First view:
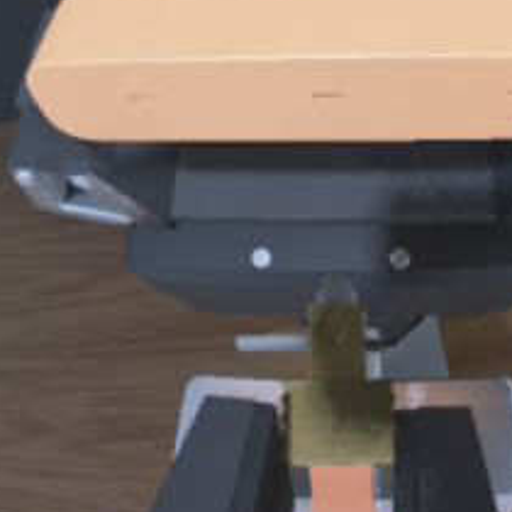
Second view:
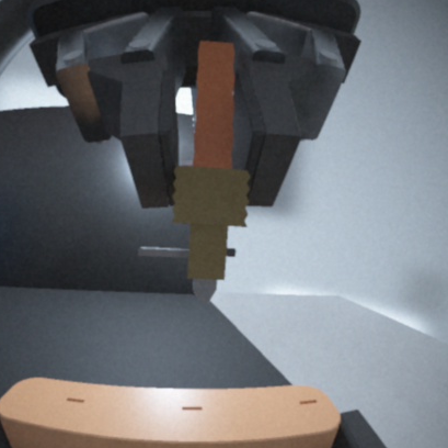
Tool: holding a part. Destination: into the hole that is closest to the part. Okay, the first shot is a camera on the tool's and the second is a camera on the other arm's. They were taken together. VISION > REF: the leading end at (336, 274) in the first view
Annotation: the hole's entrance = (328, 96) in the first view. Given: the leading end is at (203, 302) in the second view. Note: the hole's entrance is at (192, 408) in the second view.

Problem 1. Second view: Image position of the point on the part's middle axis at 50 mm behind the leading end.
(216, 52)
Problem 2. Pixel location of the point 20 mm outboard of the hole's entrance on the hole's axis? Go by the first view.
(320, 219)
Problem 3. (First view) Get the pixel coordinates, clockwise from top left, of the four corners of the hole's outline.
(311, 93), (344, 93), (345, 99), (312, 99)
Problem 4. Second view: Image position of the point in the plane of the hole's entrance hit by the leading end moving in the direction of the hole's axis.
(200, 415)
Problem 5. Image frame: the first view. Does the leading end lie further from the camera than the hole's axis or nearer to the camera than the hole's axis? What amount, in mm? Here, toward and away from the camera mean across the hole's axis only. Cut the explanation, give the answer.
further, 2.6 mm
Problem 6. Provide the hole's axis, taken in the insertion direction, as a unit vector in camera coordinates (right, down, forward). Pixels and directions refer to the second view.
[0.00, 0.98, 0.20]
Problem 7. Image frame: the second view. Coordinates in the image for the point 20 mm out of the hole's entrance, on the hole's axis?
(193, 329)
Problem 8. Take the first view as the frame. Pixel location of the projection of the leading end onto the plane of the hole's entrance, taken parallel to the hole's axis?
(342, 108)
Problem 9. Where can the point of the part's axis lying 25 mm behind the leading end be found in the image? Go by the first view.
(342, 474)
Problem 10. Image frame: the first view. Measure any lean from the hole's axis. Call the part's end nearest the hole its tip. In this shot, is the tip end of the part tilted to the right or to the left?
It's tilted to the left.
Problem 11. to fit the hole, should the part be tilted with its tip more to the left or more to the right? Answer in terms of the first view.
right
